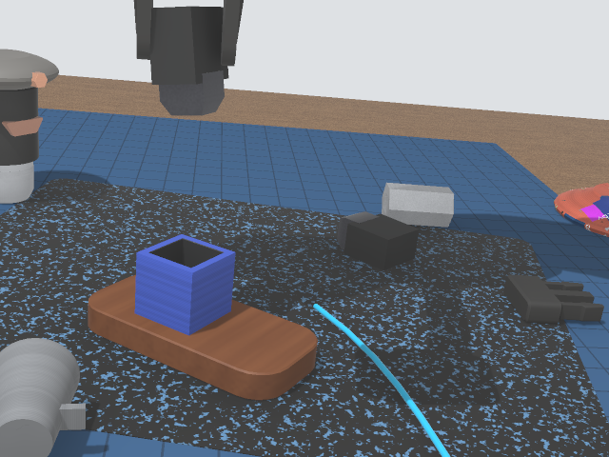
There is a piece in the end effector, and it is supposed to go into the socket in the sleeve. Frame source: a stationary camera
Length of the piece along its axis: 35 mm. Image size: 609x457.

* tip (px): (193, 113)
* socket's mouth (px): (186, 252)
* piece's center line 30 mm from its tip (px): (187, 22)
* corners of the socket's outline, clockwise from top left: (149, 252), (182, 238), (223, 252), (191, 267)
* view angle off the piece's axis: 84 degrees
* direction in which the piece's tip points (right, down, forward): [0.03, 0.97, 0.25]
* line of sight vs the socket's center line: 67 degrees
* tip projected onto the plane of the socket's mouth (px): (186, 244)
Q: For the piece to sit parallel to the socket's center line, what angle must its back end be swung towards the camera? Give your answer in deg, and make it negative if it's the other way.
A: 7
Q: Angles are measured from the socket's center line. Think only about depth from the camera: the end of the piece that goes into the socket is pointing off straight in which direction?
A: Toward the camera
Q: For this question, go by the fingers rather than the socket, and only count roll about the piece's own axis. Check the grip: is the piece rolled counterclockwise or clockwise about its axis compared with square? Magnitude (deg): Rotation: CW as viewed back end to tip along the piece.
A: clockwise, 27 degrees
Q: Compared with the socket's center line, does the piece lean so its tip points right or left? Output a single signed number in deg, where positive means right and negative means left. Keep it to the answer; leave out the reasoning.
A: 7
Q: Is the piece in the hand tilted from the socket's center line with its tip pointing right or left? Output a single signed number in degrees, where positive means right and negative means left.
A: 7
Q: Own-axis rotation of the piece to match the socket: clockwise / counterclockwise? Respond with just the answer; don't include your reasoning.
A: clockwise
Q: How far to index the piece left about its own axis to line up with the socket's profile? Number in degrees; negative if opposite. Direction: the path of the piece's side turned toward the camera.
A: 12
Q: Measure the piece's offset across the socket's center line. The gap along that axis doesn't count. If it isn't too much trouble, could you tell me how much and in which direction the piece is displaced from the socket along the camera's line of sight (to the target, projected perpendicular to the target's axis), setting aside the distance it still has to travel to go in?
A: 7 mm away from the camera
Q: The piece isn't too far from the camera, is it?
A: Yes, it is.
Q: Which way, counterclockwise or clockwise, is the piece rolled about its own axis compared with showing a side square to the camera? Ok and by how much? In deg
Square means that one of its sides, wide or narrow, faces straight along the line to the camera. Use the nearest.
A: clockwise, 27 degrees
